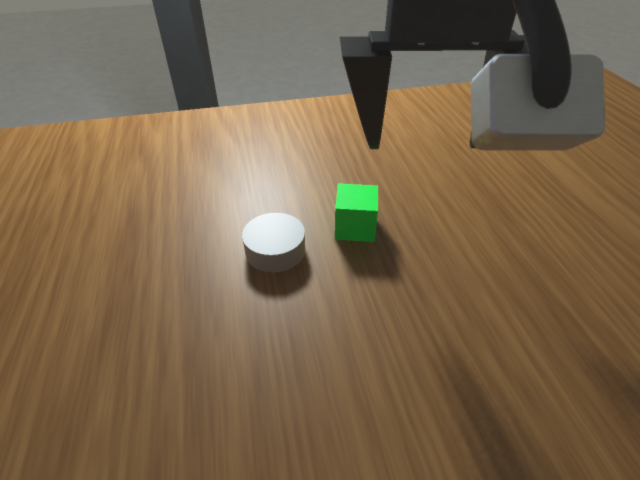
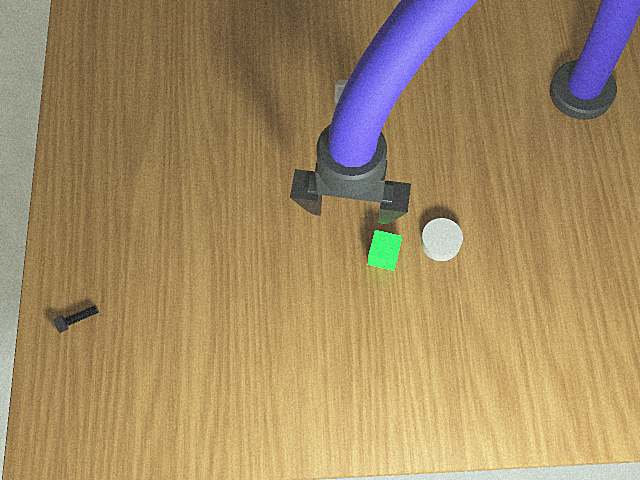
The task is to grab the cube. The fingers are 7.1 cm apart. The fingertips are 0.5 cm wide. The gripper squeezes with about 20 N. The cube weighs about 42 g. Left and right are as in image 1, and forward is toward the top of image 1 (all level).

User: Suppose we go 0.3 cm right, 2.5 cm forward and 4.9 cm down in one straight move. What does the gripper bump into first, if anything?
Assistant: Nothing
